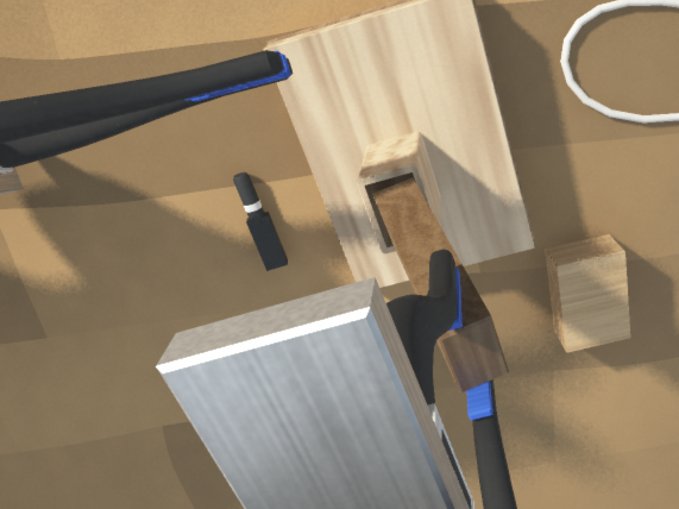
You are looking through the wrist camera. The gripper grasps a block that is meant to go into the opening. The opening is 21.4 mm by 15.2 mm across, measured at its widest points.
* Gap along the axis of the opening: 4 mm
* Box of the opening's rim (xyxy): [364, 172, 433, 247]
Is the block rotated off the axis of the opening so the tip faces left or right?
Left
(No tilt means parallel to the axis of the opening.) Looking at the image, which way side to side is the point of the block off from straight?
Left
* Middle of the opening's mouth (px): (399, 211)
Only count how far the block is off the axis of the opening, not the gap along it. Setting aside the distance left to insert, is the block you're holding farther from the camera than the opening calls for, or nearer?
Nearer
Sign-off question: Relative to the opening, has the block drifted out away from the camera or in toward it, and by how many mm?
In toward the camera, 2 mm
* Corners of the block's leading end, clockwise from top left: (374, 193), (411, 178), (428, 226), (393, 241)
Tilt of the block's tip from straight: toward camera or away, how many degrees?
Toward, 5°
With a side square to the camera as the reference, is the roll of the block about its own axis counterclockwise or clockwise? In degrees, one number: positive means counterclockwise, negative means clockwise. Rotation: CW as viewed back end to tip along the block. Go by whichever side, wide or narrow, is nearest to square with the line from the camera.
-5
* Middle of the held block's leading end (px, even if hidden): (402, 210)
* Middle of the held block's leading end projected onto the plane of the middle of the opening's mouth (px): (402, 206)
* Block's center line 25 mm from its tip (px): (423, 254)
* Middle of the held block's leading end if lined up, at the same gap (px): (398, 215)
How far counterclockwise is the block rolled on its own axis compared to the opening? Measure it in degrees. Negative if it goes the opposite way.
+1
